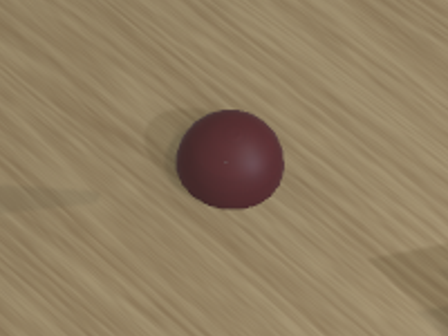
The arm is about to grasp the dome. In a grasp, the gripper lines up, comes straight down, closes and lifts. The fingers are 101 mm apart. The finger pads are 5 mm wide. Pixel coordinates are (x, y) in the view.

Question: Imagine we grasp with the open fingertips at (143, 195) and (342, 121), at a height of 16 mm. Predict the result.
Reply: It slips out of the fingers as they lift.
